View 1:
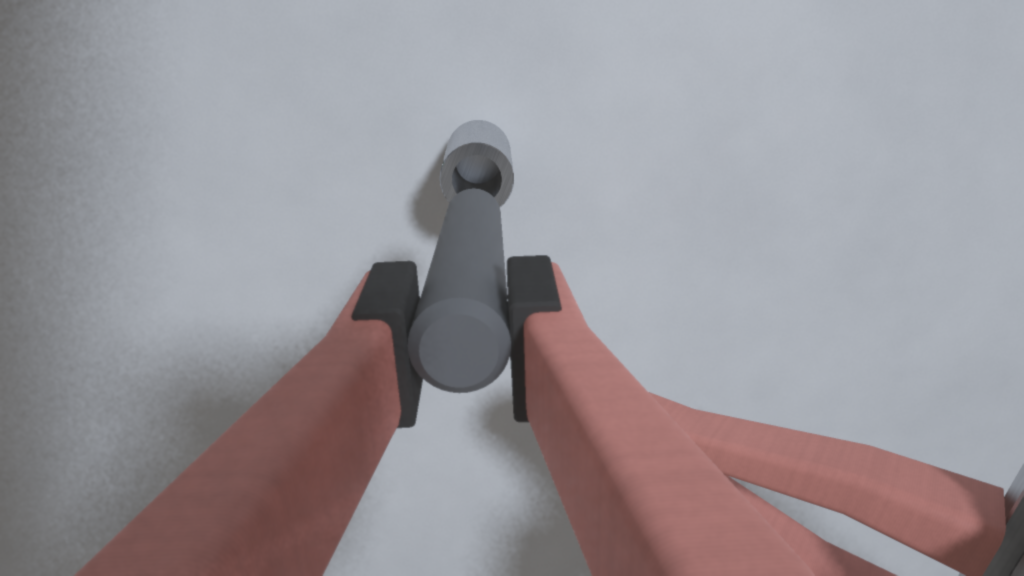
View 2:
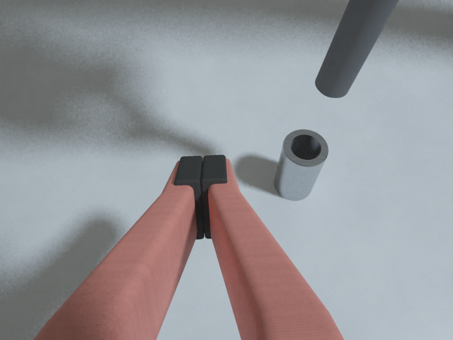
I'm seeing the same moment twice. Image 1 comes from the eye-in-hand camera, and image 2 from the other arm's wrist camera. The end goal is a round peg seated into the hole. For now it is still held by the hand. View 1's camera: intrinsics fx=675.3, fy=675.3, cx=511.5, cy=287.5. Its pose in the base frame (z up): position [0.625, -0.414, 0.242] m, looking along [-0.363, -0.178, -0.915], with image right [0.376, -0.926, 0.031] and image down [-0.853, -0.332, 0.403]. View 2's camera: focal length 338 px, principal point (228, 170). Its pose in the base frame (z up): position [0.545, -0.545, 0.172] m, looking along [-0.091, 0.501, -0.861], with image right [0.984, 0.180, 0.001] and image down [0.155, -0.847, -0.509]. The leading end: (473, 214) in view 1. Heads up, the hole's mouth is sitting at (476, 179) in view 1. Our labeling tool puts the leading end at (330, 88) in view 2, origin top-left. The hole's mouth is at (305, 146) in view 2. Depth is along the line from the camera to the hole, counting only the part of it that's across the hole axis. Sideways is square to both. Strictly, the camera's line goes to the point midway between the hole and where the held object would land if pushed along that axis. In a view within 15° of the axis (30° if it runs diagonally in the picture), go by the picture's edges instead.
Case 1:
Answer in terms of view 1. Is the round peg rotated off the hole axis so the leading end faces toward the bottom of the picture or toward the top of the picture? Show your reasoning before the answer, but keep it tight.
Leading end at (473, 214)
50 mm back along its center line: (468, 263)
If it were straight, that would be at (469, 286)
The difference has a component of 22.7 px toward the top of the picture
At about 4.42 px/mm, that's 22.7 / 4.42 = 5.1 mm
Its back end leans asin(5.1 / 50) = 6° that way, so its leading end points toward the bottom of the picture
Answer: down
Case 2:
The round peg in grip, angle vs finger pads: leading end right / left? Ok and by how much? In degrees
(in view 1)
0 deg
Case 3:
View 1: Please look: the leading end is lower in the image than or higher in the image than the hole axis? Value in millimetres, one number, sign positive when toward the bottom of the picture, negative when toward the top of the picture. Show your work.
Leading end at (473, 214), hole at (476, 179)
Gap along the axis ≈ 44.9 mm
Pushed straight in, it lands at (476, 174)
Its miss has a component of 5.8 px toward the top of the picture
Scale that way ≈ 2.89 px/mm
Offset = 5.8 / 2.89 = 2.0 mm
Answer: -2.0
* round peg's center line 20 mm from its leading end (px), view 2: (348, 51)
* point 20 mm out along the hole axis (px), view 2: (313, 124)
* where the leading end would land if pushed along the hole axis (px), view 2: (309, 146)
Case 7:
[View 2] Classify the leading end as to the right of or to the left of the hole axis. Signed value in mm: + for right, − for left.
1.6
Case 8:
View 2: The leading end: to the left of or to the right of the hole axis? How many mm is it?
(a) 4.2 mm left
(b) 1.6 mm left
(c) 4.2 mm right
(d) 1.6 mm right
d
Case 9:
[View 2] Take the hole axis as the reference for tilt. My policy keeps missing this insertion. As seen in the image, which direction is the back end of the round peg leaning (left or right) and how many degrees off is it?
Right, 5 degrees
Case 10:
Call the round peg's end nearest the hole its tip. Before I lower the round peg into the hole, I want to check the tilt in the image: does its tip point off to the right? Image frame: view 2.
No
